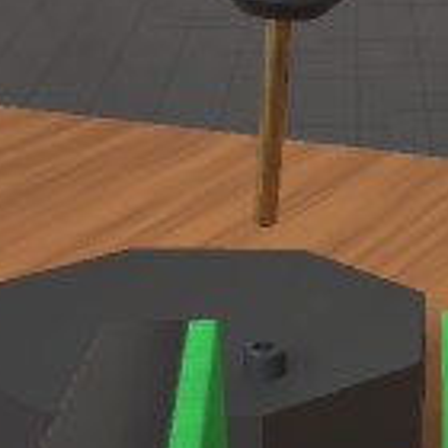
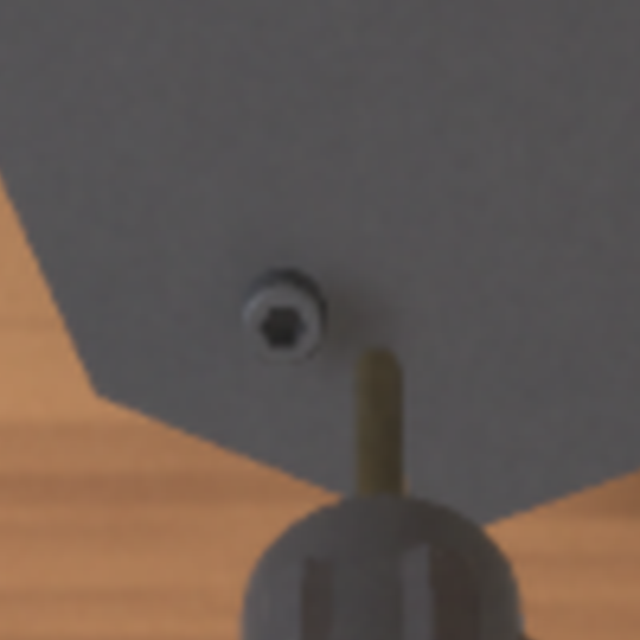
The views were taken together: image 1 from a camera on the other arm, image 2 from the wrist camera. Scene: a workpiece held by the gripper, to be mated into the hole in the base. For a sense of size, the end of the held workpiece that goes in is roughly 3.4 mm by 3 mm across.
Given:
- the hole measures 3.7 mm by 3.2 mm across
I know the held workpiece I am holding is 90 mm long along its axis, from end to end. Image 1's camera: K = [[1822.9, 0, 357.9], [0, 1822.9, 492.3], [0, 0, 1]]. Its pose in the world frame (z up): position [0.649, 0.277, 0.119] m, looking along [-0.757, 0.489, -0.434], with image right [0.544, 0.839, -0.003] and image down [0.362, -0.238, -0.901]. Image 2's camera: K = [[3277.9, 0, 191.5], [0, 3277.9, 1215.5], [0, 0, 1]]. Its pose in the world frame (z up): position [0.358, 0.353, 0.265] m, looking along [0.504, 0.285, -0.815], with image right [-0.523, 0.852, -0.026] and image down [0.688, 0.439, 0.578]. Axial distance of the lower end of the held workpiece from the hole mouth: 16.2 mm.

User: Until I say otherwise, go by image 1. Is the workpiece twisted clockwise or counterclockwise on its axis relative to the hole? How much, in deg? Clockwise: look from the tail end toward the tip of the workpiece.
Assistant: Hard to tell from this view: somewhere between 16 deg clockwise and 18 deg counterclockwise. I'd look again from closer, or from another side.
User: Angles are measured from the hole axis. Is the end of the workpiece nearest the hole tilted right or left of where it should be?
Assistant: left
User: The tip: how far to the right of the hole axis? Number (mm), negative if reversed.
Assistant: 0.4
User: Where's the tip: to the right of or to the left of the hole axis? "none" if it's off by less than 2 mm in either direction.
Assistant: none
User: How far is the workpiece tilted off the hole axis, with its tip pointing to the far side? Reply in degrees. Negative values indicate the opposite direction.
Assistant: 4
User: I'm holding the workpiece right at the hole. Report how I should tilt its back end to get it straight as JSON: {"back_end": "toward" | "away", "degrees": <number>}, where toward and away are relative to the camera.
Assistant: {"back_end": "away", "degrees": 4}
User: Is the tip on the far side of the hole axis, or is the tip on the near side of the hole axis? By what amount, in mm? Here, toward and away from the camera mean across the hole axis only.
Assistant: 7.5 mm to the far side
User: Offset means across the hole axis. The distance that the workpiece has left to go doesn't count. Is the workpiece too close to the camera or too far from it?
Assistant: Too far
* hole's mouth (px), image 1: (265, 346)
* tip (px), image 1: (264, 223)
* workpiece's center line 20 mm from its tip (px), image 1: (274, 88)
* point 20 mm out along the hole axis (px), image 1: (261, 213)
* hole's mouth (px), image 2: (283, 327)
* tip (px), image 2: (378, 366)
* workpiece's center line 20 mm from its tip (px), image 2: (380, 507)
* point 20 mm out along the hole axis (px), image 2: (282, 428)
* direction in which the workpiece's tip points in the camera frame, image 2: [0.04, -0.67, 0.75]
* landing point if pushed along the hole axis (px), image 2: (373, 287)
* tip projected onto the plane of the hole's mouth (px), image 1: (267, 328)
